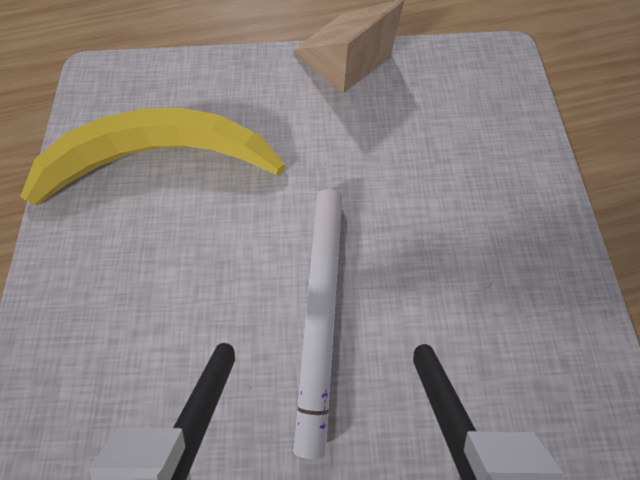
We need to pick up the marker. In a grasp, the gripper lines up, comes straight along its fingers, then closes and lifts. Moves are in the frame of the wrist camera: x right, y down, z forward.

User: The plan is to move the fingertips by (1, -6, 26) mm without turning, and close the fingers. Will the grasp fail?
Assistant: Yes

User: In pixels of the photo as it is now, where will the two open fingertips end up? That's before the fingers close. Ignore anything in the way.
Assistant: (251, 324) and (399, 325)
